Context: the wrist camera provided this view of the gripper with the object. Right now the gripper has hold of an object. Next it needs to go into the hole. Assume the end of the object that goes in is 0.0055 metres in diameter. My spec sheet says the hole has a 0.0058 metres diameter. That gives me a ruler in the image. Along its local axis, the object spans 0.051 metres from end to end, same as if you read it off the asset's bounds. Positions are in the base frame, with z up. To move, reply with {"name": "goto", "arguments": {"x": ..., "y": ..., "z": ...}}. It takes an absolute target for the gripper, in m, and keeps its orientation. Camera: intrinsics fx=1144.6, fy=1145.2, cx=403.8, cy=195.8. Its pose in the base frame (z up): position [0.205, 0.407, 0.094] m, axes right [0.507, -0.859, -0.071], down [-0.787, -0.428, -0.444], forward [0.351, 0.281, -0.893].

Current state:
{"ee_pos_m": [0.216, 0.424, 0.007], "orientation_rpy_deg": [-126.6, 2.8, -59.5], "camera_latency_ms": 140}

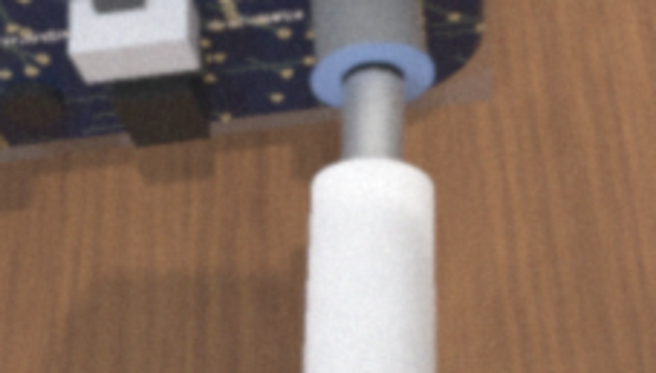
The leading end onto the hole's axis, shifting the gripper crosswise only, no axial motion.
{"name": "goto", "arguments": {"x": 0.216, "y": 0.424, "z": 0.007}}
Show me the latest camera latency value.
140 ms
